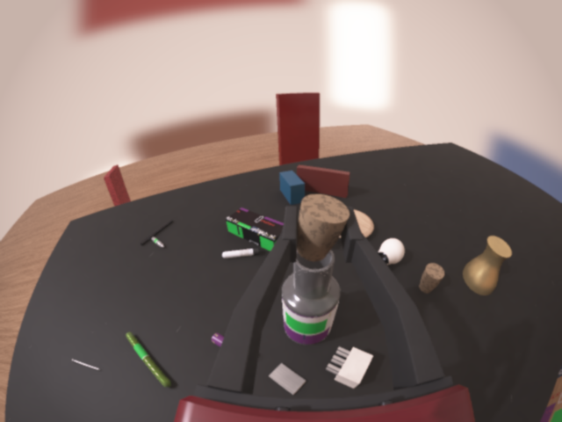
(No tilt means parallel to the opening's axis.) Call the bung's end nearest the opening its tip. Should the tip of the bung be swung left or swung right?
It should be swung right.

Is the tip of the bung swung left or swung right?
It's swung left.

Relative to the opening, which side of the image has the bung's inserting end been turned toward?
Left

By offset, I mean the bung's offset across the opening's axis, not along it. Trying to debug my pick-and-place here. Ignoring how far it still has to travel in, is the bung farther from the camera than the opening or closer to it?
Closer

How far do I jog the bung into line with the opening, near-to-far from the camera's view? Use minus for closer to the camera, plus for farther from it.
+15.9 mm

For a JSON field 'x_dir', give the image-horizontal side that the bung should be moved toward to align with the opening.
right
